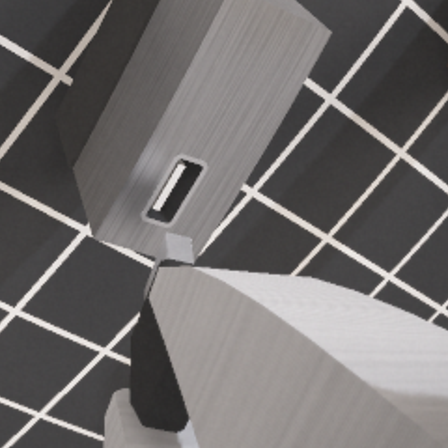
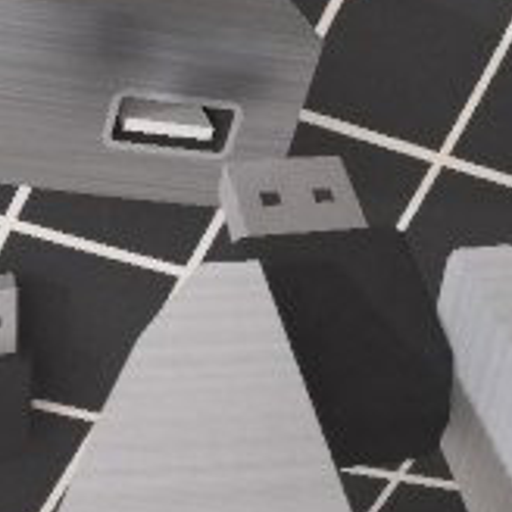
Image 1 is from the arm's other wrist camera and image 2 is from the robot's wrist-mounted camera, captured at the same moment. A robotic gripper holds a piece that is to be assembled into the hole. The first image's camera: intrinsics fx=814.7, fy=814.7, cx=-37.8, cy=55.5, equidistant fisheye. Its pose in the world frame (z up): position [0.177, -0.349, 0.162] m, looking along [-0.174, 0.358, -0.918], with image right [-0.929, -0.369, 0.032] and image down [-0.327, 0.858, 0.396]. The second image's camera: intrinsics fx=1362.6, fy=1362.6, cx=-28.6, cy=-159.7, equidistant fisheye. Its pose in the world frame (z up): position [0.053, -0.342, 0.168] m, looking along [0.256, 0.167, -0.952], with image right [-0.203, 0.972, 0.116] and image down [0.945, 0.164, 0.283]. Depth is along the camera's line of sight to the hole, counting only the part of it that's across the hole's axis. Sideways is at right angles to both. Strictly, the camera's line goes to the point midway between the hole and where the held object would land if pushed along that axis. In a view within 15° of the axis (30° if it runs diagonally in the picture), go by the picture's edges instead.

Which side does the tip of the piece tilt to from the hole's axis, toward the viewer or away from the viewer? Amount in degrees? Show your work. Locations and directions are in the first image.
Tip at (167, 263)
30 mm back along its center line: (174, 380)
If it were straight, that would be at (216, 392)
The difference has a component of 22.5 px toward the viewer
At about 4.52 px/mm, that's 22.5 / 4.52 = 5.0 mm
Its rear end leans asin(5.0 / 30) = 10° that way, so its tip points away from the viewer
So: 10° away
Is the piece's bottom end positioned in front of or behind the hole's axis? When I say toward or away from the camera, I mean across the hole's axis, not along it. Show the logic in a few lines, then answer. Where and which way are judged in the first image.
The first image: tip at (167, 263), hole at (174, 191)
The second image: tip at (278, 173), hole at (173, 125)
Let g be the gap along the axis, d the offset away from the first image's camera, and s the offset to the right in the first image
s ≈ -5.9 mm
In the first image it looks 10.5 mm out along the axis: 0.6 g + 0.8 d + 0.03 s = 10.5
In the second image it looks 7.0 mm across the axis (right is positive): 0.99 d - 0.15 s = 7.0
Solving: g = 9.6 mm, d = 6.2 mm
So: Behind
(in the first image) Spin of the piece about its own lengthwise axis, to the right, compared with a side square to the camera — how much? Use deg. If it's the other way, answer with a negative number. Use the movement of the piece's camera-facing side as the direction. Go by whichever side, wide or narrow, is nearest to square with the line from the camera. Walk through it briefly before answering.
Across its tip, its midline runs from (154, 260) to (180, 266)
Square to the camera, that would run from (154, 265) to (180, 262)
So it's rolled about 21° to the right
So: 21
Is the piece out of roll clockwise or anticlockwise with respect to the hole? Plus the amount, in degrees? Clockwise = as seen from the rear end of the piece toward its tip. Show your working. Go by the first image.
Across its tip, its midline runs from (154, 260) to (180, 266)
Matched to the hole, that would run from (155, 258) to (179, 268)
So it's rolled about 11° anticlockwise
So: 11° anticlockwise
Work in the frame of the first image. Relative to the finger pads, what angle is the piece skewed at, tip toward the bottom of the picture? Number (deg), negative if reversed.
-3
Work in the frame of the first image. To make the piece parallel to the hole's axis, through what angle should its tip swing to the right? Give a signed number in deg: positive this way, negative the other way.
-9
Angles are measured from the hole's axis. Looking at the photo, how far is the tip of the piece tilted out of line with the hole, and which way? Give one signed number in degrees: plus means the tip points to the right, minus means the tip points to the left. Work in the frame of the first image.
9°
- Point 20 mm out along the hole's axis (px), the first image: (206, 262)
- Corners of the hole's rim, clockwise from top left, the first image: (179, 157), (204, 166), (169, 224), (144, 216)
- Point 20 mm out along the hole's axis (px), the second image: (227, 228)
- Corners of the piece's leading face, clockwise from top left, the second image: (223, 160), (339, 153), (331, 186), (216, 193)
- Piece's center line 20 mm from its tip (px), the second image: (331, 325)
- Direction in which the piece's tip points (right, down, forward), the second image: [-0.07, -0.49, 0.87]
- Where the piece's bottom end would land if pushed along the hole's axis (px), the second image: (249, 128)
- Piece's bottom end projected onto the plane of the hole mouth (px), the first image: (154, 230)
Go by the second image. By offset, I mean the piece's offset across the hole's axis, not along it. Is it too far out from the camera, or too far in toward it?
Too far out from the camera, 5.2 mm.
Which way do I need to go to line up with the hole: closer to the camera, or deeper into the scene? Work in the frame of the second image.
Closer to the camera.
